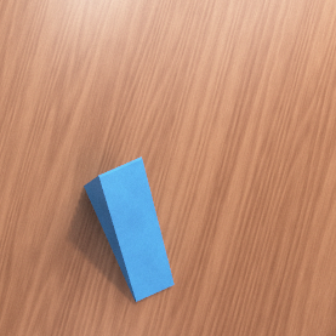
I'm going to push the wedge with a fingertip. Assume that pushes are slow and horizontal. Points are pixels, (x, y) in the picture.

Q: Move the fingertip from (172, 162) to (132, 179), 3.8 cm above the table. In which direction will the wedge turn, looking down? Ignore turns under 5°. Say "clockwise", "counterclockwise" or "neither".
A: counterclockwise
